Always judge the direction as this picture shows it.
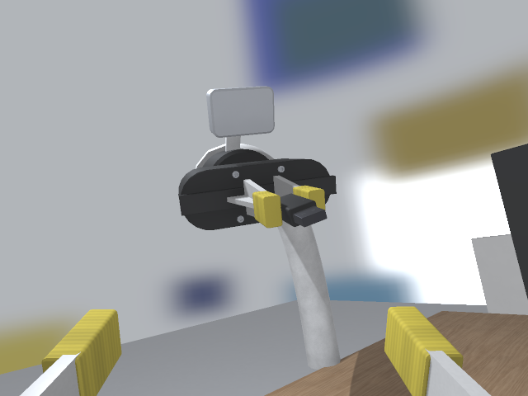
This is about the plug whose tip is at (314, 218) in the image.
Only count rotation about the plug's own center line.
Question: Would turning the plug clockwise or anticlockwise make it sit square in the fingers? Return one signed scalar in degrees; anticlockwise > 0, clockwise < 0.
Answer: -12
